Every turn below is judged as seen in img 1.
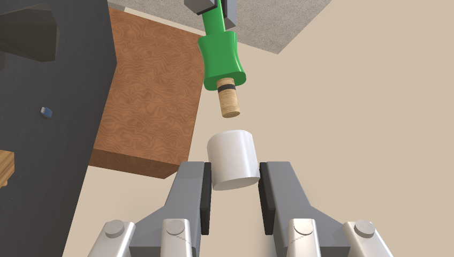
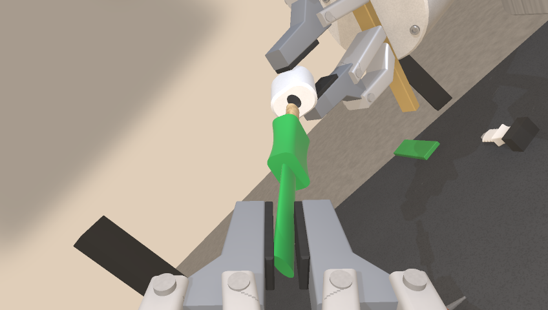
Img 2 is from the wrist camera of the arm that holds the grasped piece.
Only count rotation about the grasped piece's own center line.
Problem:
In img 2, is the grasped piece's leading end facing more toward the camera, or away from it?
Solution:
away

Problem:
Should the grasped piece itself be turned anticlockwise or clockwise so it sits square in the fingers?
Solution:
anticlockwise
